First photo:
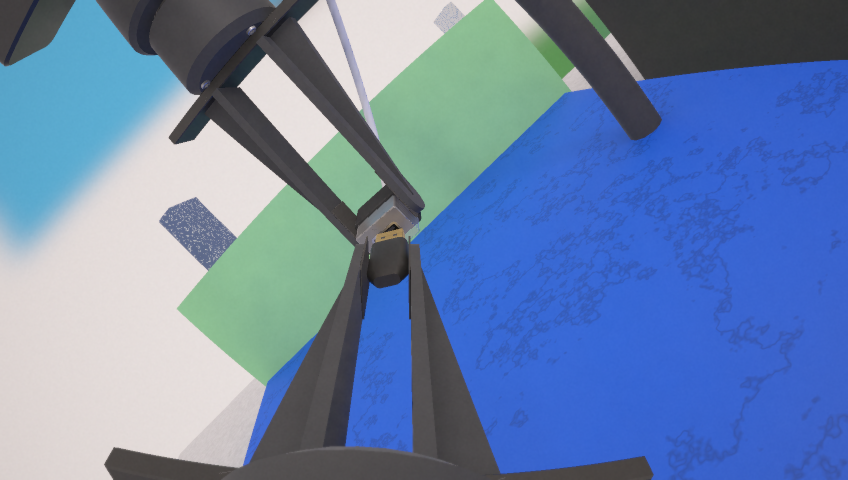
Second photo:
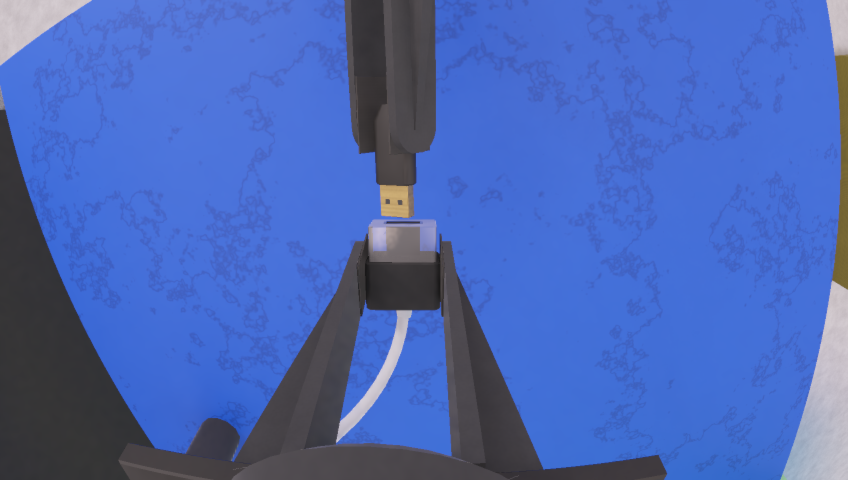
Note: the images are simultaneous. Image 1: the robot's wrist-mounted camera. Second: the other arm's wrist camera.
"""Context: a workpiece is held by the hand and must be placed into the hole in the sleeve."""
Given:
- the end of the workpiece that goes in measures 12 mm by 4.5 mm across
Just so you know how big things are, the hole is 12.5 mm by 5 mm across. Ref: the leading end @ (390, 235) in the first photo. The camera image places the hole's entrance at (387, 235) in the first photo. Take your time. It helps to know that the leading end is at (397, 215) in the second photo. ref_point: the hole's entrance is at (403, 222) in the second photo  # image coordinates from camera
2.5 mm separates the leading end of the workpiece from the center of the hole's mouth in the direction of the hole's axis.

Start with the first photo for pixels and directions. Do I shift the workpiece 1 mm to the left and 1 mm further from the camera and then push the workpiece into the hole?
Not yet. Tilt the workpiece's tail end 4.2° further from the camera, pivoting on its leading end. Twist it 28.3° anticlockwise, as seen from its tail end. Then make that move, and guide it straight in.
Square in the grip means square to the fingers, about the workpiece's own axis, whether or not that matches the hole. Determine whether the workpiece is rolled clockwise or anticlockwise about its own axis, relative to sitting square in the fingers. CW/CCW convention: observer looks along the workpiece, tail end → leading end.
Anticlockwise
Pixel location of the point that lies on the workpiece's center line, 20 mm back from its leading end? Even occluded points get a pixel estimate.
(389, 255)
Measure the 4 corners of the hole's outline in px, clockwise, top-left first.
(373, 240), (393, 223), (401, 230), (381, 247)
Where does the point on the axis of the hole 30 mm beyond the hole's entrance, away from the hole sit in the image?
(386, 271)
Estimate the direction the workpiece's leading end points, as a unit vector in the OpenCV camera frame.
[-0.03, -0.40, 0.92]
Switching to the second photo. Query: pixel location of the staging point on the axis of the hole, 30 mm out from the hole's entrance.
(402, 141)
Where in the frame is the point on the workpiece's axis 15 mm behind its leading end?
(396, 175)
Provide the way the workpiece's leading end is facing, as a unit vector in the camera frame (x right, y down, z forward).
[0.03, 0.96, 0.27]
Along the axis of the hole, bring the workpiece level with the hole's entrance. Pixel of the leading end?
(397, 222)
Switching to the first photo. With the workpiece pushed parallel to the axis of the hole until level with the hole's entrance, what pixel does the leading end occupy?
(390, 233)
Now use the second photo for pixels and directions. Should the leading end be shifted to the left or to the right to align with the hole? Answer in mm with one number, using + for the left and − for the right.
-2
